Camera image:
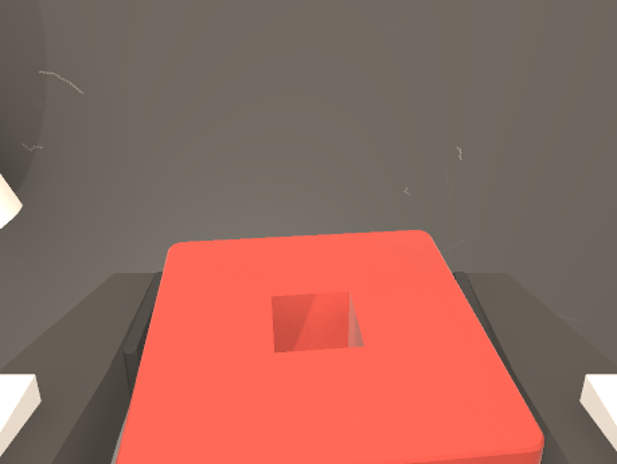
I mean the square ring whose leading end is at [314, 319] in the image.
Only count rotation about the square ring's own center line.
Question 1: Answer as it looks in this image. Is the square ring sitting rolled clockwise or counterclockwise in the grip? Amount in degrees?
counterclockwise, 5.7°
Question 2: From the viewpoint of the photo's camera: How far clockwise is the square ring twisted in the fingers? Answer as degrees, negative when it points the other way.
-5.7
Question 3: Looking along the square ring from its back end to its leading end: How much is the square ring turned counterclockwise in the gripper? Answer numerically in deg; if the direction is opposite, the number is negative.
-5.7
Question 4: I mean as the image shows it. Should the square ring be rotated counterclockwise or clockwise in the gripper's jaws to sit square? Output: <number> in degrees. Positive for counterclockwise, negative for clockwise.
-5.7
